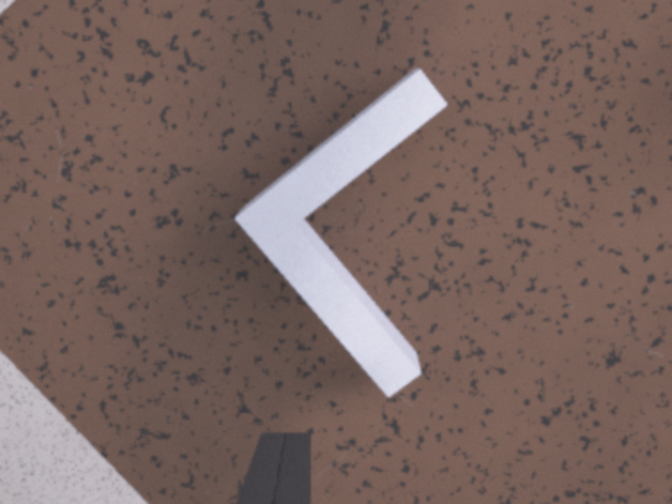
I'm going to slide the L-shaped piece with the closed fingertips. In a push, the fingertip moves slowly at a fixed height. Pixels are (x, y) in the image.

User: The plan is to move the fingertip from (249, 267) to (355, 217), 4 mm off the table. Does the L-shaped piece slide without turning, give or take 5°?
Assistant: Yes
